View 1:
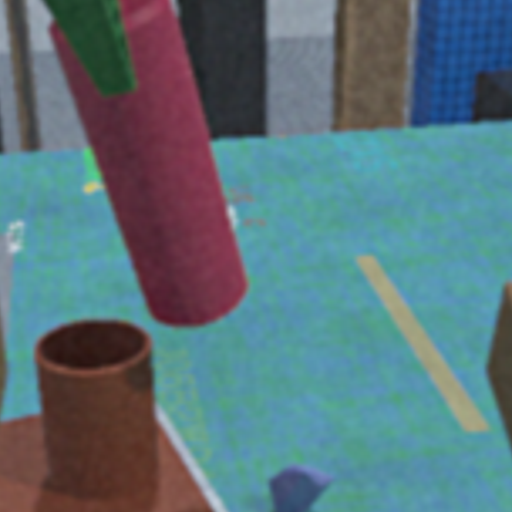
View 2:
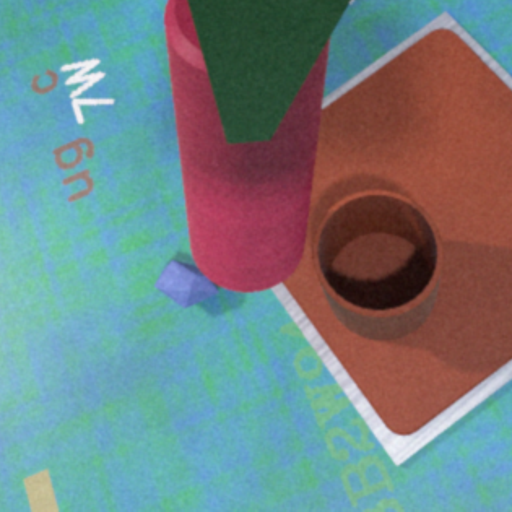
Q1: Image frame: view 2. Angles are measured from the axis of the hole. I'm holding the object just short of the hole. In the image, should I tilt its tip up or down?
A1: Up
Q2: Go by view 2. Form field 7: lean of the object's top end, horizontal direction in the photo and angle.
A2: Right, 10°
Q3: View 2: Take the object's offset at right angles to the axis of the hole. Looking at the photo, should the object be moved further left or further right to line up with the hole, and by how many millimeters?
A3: Further right, 32 mm
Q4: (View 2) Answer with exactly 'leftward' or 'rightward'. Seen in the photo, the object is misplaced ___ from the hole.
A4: leftward
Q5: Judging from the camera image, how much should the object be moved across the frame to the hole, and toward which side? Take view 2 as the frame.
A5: 32 mm toward the right
